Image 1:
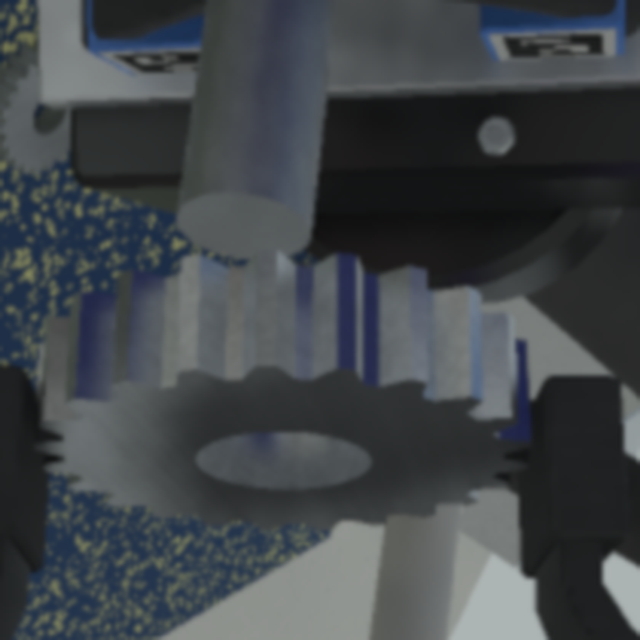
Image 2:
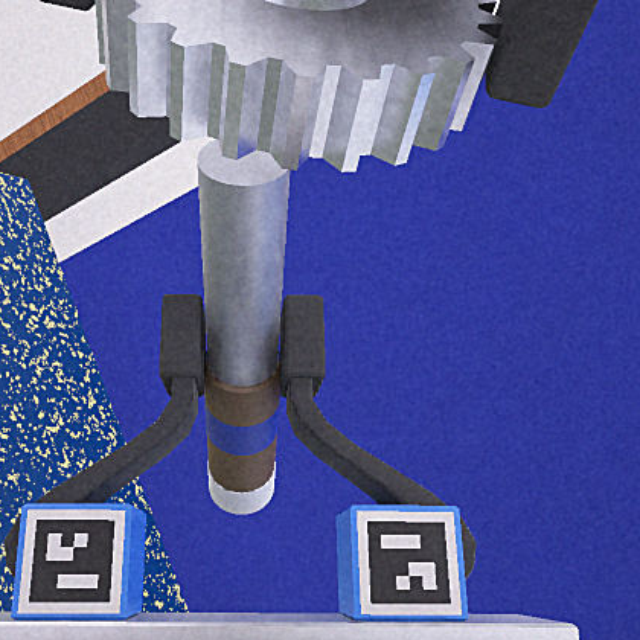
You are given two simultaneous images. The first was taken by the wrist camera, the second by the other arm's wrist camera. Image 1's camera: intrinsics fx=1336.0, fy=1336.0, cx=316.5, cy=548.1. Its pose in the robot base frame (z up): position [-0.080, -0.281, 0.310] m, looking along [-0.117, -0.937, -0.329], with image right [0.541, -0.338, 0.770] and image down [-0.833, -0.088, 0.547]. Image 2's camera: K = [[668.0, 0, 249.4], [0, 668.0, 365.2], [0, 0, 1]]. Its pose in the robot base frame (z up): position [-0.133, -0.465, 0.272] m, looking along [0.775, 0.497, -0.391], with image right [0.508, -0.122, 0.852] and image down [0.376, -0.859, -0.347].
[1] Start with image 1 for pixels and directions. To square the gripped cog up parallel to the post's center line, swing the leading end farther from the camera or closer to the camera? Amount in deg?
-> closer, 0.7 degrees
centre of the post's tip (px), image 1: x=243, y=228
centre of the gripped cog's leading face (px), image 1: x=285, y=365
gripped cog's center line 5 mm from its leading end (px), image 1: x=284, y=416
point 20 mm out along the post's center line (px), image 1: x=219, y=425
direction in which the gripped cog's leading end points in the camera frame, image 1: [0.01, -0.96, 0.26]
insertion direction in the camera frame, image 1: [0.10, -0.96, 0.26]
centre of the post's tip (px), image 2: x=244, y=158
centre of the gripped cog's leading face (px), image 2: x=288, y=64
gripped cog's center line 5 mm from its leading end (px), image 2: x=294, y=21
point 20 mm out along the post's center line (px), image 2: x=245, y=2
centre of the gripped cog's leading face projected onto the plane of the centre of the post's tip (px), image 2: x=282, y=164
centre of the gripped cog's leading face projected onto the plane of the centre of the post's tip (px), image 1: x=300, y=233

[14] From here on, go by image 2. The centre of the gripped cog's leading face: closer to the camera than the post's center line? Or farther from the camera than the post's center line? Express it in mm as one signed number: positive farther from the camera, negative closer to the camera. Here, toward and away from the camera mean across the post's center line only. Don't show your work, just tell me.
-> -1.0

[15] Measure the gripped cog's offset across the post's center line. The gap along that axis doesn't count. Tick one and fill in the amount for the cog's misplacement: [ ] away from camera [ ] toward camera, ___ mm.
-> Toward camera, 1.0 mm
